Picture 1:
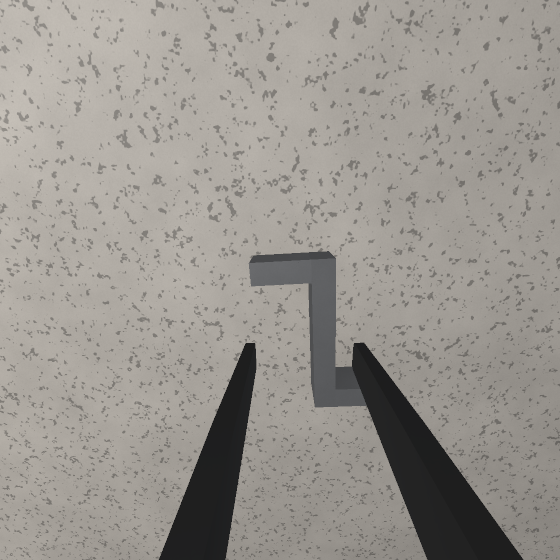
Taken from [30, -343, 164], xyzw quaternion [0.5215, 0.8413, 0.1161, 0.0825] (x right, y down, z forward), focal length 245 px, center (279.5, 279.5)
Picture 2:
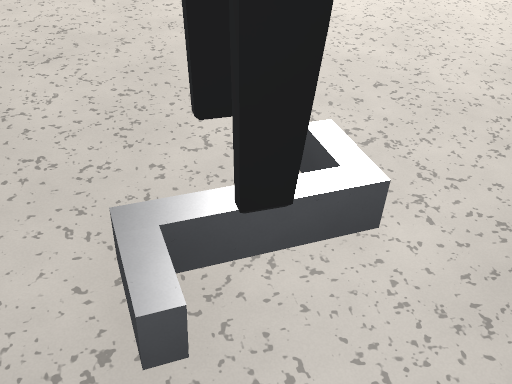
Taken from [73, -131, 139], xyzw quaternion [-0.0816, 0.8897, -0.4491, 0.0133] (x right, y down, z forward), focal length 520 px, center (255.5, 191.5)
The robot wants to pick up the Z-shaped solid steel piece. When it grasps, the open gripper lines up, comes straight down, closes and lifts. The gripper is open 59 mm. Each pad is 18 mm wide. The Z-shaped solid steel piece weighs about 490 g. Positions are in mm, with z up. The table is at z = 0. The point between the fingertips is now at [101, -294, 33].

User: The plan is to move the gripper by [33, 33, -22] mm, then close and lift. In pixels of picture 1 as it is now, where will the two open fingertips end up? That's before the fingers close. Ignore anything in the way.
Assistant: [280, 390] and [359, 390]

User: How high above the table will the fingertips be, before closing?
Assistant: 11 mm

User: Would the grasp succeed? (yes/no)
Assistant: no
